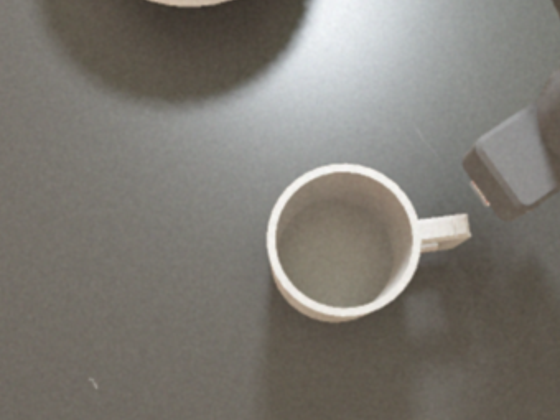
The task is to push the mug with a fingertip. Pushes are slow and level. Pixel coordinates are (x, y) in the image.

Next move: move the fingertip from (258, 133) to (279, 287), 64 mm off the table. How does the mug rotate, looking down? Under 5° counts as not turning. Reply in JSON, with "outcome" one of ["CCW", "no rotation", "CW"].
{"outcome": "CCW"}
